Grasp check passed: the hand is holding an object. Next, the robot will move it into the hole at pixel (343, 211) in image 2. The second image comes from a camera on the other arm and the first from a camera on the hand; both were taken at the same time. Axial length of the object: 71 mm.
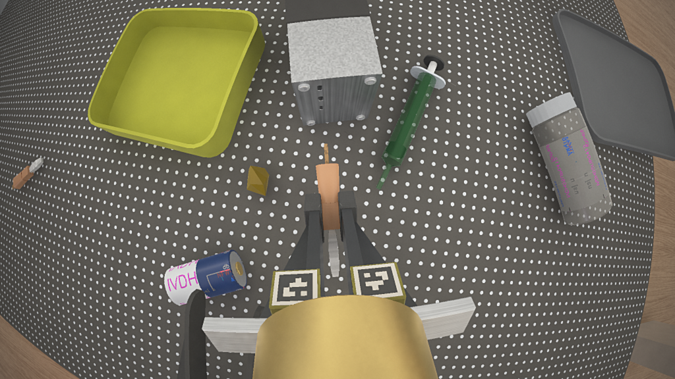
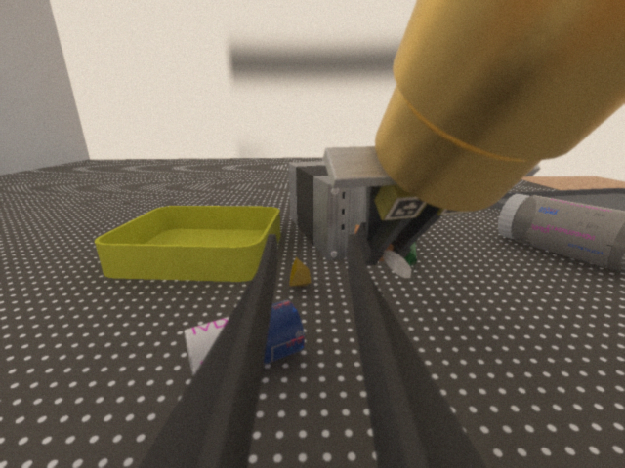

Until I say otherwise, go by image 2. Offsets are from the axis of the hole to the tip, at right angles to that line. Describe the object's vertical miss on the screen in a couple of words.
Too far down
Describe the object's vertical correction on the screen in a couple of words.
Move it up
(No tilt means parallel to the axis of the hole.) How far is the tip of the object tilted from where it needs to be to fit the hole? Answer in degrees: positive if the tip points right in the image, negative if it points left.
+3°
